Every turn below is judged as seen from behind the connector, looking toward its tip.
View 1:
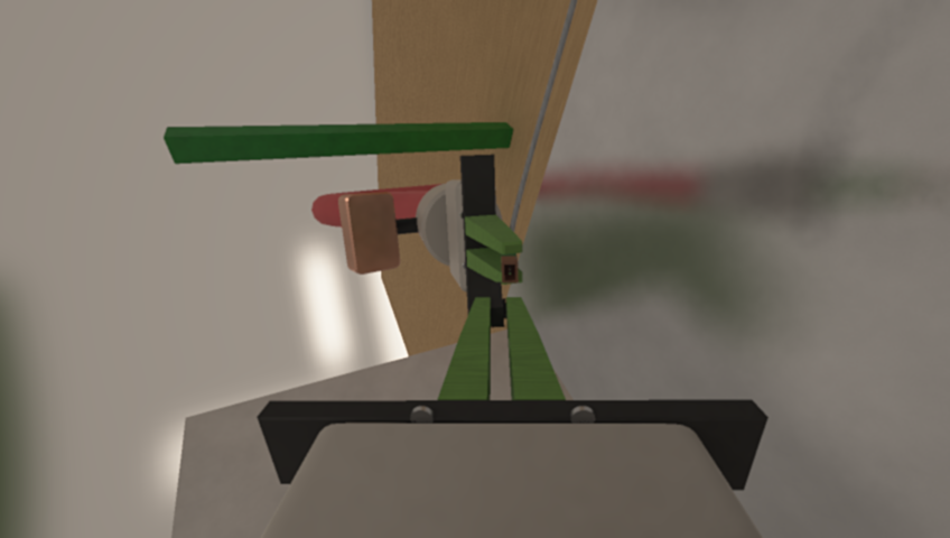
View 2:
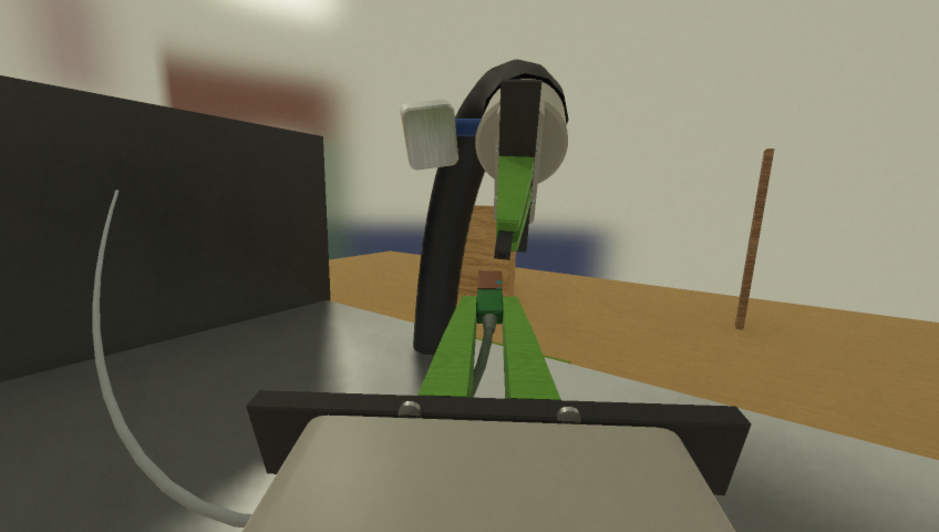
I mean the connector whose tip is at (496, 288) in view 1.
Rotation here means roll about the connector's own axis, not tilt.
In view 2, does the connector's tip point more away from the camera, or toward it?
Toward
